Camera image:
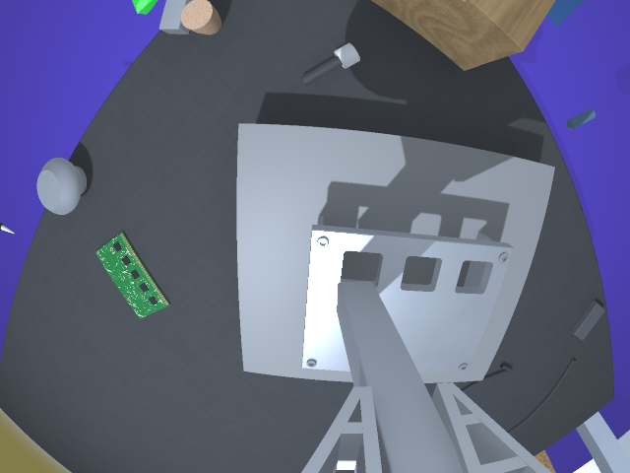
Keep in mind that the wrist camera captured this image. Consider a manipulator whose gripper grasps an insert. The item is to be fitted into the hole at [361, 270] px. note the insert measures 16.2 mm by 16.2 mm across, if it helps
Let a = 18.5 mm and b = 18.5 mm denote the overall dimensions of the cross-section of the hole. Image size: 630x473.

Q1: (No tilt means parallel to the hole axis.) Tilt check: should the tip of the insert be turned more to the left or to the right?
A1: right
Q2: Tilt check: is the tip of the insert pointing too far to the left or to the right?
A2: left
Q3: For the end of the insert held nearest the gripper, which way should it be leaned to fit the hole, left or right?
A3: left
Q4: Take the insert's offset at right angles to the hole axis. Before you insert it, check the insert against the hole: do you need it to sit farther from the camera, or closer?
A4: Closer
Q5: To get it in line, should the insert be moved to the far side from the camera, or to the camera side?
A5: To the camera side, 10.5 mm.
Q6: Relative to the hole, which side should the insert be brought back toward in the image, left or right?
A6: Right
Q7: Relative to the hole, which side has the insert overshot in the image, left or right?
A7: Left
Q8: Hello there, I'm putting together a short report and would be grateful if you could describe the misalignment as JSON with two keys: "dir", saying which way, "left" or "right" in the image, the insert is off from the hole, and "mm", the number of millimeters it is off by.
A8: {"dir": "left", "mm": 5.1}
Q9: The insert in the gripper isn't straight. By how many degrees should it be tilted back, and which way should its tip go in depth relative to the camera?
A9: 2.1°, tip toward the camera
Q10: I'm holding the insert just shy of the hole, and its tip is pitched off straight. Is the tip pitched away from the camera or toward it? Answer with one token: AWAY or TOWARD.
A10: AWAY
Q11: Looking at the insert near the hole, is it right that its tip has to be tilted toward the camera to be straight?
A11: Yes
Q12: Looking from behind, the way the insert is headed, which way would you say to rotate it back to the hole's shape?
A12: Clockwise.
